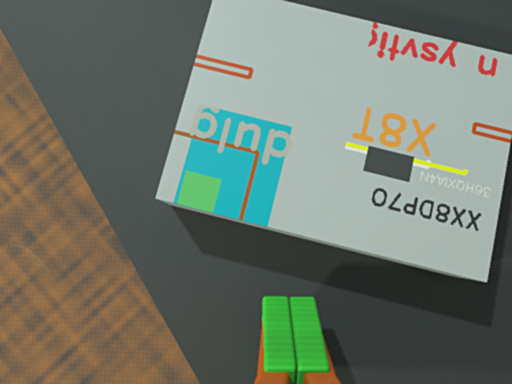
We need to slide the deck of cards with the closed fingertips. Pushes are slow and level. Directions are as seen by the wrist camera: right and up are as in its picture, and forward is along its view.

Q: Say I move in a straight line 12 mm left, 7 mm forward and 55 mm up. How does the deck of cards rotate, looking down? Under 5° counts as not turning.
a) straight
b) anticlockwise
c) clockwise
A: c

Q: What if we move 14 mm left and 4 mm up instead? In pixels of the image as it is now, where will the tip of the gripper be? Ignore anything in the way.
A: [237, 318]

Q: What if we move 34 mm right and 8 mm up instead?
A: [405, 304]

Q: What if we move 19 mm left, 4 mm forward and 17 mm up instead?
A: [220, 270]
